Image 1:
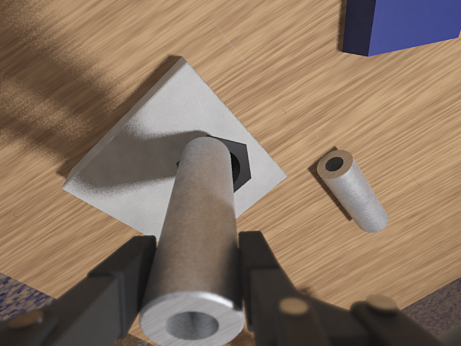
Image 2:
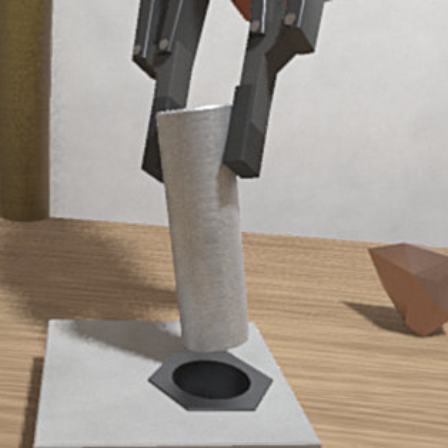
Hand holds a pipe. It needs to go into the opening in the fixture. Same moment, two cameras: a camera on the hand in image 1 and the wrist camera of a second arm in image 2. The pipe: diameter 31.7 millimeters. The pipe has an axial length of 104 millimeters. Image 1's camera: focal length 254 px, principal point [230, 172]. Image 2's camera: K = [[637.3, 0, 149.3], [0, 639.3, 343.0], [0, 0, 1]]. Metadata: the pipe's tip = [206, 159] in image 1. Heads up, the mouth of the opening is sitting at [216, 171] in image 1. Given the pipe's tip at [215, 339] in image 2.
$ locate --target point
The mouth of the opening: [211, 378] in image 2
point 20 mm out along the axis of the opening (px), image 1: [222, 187]
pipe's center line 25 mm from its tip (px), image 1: [204, 180]
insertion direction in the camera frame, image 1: [-0.25, -0.50, 0.83]
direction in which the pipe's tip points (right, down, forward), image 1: [-0.04, -0.53, 0.85]
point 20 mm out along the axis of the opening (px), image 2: [215, 339]
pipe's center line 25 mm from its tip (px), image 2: [210, 288]
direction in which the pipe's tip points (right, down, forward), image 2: [0.13, 0.93, 0.34]
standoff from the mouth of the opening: 10.9 mm
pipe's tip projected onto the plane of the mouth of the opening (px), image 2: [213, 359]
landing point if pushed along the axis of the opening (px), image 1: [203, 152]

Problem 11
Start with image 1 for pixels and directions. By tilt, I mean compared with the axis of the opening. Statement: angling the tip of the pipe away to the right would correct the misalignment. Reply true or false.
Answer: false

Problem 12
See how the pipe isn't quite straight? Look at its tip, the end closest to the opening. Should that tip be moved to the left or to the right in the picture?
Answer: Left

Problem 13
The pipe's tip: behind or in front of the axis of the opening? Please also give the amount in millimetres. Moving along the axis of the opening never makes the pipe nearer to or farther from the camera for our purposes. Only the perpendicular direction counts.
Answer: 18.6 mm in front

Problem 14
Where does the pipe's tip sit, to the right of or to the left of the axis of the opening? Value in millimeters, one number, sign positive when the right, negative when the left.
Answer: -3.4

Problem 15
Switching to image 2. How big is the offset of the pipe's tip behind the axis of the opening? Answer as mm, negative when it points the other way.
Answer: 18.9

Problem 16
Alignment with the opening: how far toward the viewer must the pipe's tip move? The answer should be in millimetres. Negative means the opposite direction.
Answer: 18.9
